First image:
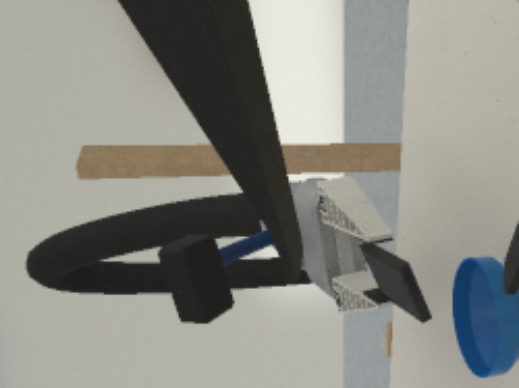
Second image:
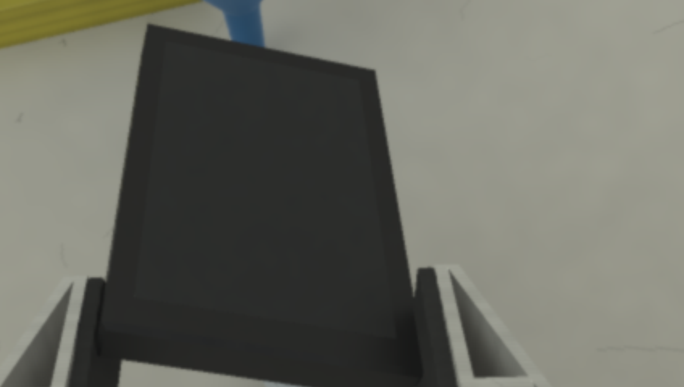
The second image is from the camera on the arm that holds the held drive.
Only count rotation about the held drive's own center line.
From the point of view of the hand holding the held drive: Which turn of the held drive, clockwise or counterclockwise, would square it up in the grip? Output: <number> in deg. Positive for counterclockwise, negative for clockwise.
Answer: +17
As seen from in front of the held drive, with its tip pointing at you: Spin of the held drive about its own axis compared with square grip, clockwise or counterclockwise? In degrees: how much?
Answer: counterclockwise, 17 degrees
